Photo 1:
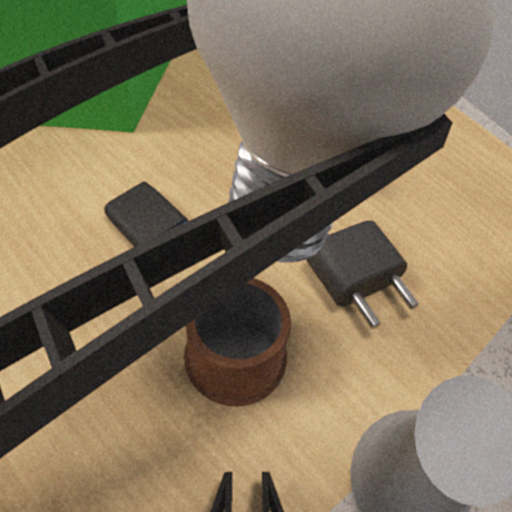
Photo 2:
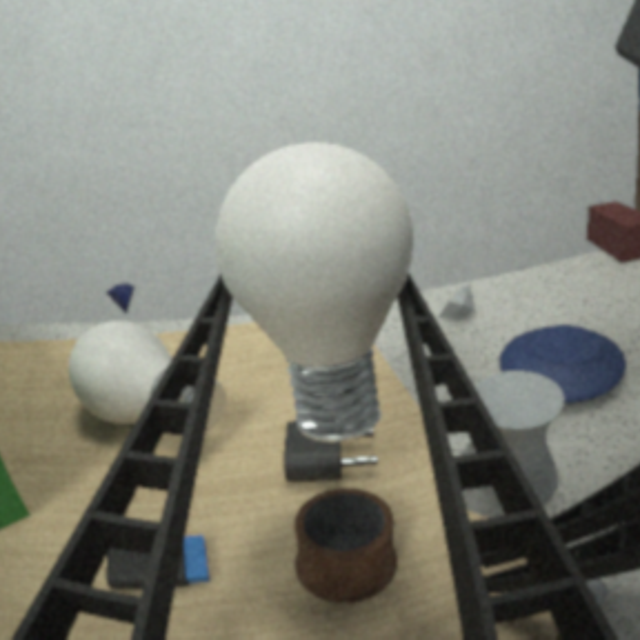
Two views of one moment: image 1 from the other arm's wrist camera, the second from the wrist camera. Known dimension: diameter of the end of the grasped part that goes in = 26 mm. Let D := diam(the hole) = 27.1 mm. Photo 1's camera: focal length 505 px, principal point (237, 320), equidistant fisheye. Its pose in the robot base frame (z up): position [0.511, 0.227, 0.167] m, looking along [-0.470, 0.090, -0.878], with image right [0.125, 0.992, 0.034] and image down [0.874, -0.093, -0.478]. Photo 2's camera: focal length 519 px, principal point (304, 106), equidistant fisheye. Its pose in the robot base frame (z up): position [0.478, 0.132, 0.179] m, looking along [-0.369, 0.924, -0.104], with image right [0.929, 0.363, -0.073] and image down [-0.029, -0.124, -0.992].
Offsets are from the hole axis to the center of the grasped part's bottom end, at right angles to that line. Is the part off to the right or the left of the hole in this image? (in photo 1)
The right

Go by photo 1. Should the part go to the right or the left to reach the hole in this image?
The left

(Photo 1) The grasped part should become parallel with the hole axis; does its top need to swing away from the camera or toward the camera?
Toward

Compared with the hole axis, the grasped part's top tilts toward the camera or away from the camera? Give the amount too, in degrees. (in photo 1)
Away, 9 degrees

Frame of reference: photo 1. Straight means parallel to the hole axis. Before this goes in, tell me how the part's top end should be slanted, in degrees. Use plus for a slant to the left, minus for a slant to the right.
+6°

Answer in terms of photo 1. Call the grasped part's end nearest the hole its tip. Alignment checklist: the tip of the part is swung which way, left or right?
left

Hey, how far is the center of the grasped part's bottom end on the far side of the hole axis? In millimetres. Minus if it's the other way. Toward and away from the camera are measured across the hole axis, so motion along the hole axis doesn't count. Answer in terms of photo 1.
4.6

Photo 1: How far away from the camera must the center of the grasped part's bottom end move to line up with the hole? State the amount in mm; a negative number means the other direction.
-4.6

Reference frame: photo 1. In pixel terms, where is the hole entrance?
(238, 319)

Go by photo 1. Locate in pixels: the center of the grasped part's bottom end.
(275, 227)

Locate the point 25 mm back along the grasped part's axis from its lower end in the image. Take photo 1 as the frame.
(299, 144)

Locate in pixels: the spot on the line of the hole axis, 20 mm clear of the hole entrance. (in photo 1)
(241, 284)

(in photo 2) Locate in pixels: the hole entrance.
(343, 520)

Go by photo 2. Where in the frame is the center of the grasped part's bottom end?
(339, 421)

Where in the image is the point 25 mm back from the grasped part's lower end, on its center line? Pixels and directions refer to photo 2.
(329, 350)

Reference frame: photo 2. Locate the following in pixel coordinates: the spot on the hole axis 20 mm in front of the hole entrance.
(341, 484)

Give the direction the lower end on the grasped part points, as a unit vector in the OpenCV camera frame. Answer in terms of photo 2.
[0.13, 0.99, -0.07]

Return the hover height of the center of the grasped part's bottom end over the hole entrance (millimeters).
40.7 mm

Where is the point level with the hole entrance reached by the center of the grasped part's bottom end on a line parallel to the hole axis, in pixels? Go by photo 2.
(343, 502)

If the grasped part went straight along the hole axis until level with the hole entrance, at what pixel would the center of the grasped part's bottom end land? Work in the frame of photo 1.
(262, 309)

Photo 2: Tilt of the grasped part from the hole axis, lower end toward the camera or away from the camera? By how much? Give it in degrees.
Toward, 10 degrees

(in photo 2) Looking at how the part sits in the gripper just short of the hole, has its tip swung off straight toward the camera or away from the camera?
Its tip has swung 10° toward the camera.
